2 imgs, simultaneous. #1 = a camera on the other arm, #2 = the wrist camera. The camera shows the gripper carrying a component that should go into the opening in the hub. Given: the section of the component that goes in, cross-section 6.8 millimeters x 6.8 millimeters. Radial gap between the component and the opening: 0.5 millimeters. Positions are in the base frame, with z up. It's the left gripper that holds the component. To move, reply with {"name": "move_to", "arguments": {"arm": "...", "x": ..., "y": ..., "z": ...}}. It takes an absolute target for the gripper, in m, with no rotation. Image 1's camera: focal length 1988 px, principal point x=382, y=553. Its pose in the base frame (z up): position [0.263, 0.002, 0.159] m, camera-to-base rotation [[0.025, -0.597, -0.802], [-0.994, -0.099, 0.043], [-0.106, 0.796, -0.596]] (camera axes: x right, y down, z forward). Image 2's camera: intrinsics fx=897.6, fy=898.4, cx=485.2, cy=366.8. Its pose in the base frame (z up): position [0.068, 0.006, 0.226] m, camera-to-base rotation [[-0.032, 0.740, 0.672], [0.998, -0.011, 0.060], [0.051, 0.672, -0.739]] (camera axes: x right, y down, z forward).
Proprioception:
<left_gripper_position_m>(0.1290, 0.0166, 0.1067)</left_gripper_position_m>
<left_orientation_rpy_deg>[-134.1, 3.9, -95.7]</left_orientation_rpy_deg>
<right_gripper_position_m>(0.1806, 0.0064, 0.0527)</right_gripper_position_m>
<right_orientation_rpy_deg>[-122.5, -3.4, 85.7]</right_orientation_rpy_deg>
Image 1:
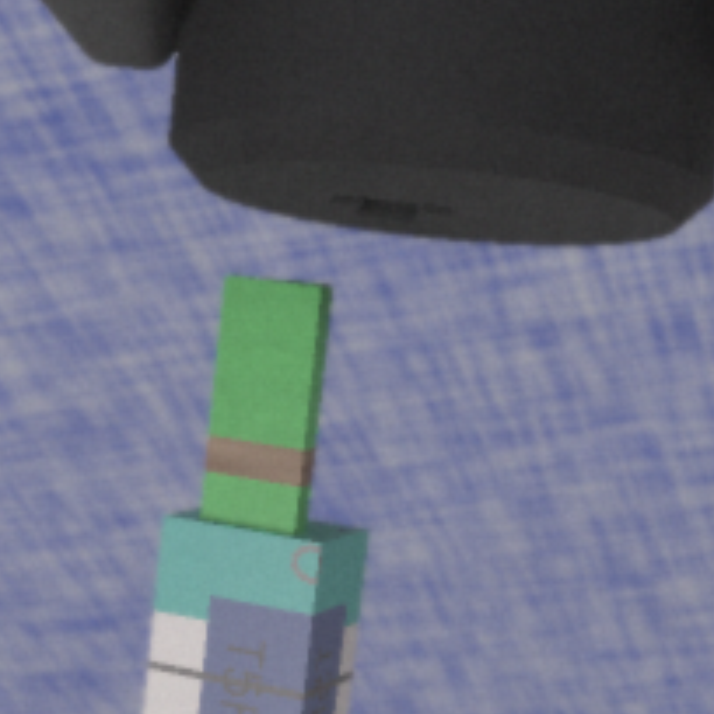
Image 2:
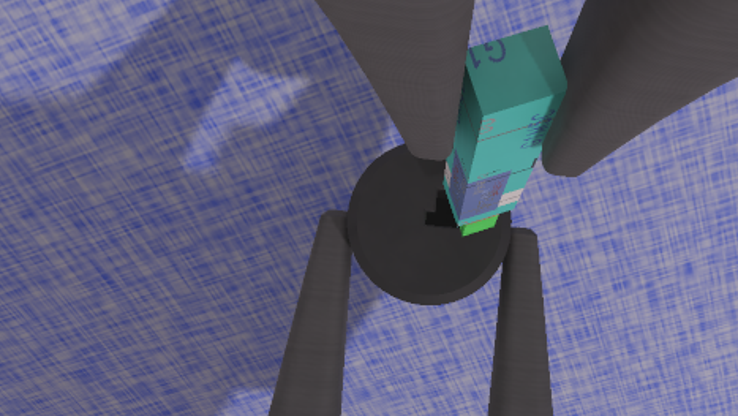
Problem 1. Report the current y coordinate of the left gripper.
0.0166 m

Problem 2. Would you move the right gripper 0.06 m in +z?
{"name": "move_to", "arguments": {"arm": "right", "x": 0.1806, "y": 0.0064, "z": 0.1127}}
